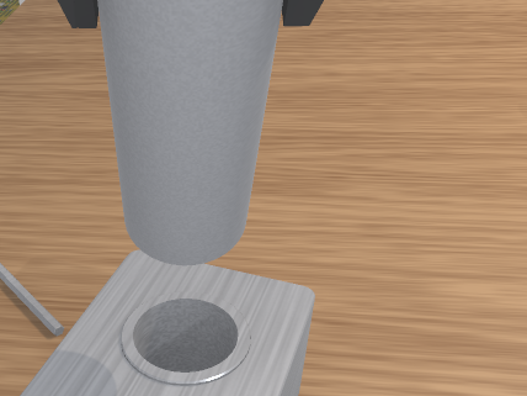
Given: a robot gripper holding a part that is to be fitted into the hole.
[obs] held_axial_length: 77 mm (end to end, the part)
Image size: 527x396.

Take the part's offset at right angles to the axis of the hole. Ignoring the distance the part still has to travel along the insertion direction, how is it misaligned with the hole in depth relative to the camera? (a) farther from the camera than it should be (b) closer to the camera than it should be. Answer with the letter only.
a

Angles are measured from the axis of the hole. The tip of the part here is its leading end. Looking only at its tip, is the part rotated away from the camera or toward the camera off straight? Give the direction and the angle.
Away from the camera, 19°

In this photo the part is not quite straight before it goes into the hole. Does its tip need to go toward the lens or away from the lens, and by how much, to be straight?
Toward the lens, 19°
